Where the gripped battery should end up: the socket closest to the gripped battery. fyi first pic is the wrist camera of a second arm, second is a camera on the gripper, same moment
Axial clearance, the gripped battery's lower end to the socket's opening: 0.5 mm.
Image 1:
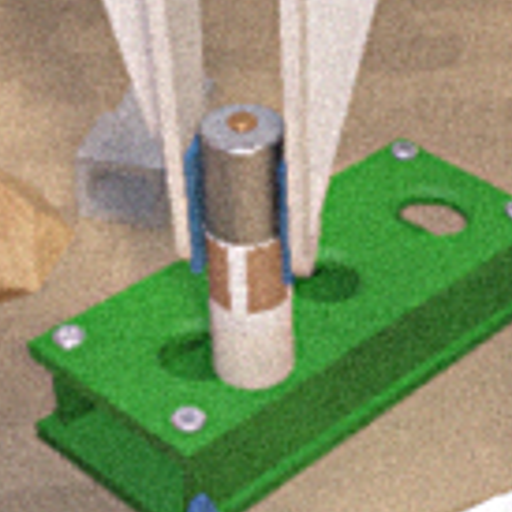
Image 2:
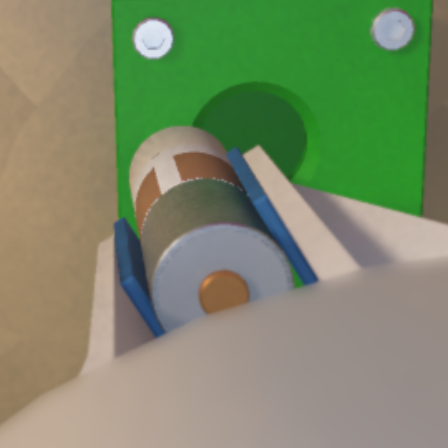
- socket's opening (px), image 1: [200, 348]
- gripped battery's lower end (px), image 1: [253, 363]
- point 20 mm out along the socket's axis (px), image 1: [200, 260]
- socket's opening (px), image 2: [254, 147]
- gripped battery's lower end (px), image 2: [180, 175]
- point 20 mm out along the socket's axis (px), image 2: [271, 189]
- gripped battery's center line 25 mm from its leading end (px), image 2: [198, 224]
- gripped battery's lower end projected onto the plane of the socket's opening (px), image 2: [180, 174]
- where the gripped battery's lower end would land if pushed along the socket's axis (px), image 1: [253, 365]
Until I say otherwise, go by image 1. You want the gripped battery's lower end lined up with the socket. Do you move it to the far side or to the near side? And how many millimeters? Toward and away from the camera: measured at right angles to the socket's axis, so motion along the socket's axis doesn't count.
4.7 mm to the far side
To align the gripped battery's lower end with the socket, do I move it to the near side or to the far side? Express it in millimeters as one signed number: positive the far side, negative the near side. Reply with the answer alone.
+4.7
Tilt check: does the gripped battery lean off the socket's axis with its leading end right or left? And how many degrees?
3° right
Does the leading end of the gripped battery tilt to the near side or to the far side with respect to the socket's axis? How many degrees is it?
0°
